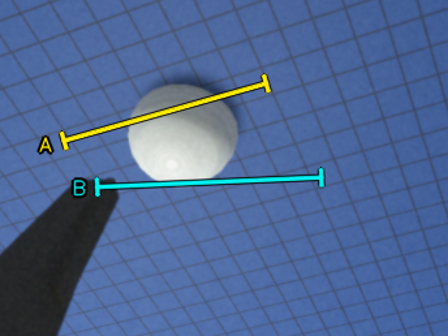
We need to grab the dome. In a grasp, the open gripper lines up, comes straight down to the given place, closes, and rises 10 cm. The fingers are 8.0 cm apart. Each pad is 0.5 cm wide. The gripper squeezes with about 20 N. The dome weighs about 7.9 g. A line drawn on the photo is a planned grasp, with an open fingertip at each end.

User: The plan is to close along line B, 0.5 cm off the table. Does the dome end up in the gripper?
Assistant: No
